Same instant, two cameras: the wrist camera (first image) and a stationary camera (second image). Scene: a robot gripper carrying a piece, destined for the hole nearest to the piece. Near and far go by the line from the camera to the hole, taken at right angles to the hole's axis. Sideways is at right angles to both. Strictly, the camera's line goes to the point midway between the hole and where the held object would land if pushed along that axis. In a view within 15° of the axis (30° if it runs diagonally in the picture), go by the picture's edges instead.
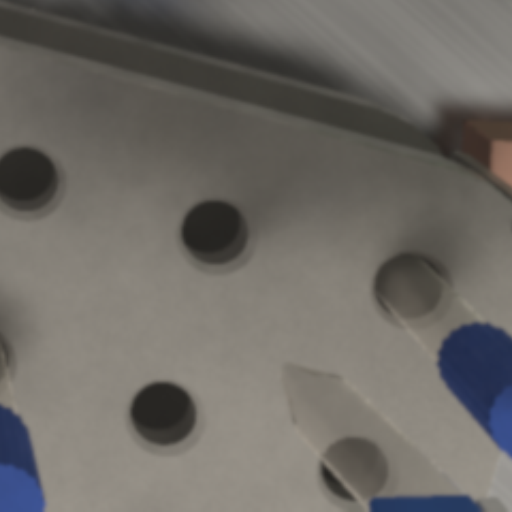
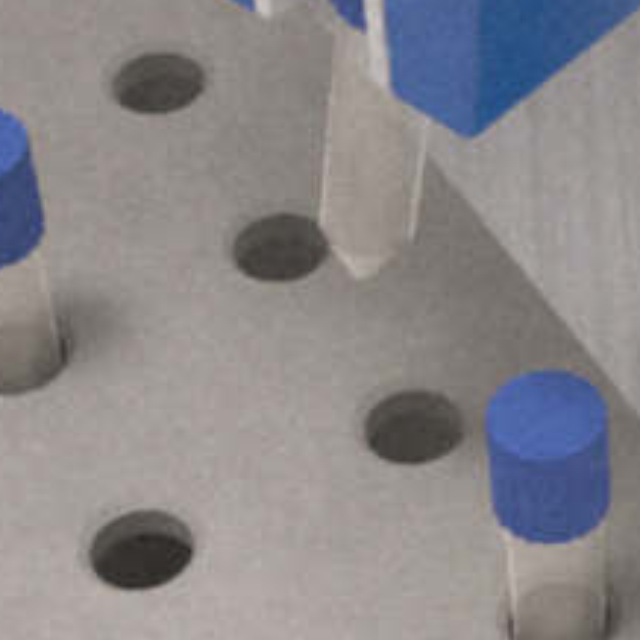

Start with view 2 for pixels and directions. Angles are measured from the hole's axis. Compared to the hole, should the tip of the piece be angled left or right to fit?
Right.
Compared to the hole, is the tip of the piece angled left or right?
Left.
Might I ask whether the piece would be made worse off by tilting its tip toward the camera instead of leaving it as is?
No
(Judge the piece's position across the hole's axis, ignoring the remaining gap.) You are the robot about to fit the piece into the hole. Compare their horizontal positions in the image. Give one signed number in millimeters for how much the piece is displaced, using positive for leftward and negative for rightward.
+3 mm
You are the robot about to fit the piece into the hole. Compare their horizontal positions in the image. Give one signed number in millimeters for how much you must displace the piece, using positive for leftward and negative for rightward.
-3 mm
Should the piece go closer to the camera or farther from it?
Farther
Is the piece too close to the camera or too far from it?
Too close
